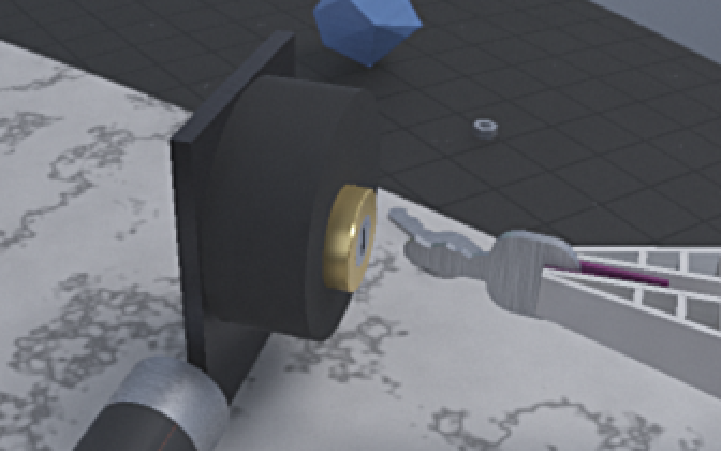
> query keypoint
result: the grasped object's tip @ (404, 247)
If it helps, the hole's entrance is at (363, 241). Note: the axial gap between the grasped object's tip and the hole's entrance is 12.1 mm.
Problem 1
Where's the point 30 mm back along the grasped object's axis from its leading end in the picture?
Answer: (509, 271)
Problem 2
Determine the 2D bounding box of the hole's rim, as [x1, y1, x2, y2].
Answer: [361, 224, 365, 257]
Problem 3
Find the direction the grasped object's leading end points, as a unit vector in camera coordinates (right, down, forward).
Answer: [-0.94, -0.24, 0.26]
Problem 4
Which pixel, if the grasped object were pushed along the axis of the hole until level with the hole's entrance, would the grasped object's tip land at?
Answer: (362, 239)
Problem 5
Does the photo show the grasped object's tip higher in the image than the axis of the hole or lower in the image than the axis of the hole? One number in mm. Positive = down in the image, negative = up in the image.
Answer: 0
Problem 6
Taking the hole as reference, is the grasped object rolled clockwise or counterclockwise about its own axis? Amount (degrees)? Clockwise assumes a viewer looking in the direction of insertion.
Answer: Can't tell exactly from this view: somewhere between 4° clockwise and 28° counterclockwise. I'd look again from closer, or from another side.
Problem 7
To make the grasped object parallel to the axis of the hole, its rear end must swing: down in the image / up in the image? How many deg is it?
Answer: up, 1°
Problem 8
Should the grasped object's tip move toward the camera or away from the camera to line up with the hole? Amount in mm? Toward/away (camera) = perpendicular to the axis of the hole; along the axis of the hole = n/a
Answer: Hard to tell from this view: somewhere between 8 mm toward and 4 mm away. I'd look again from closer, or from another side.
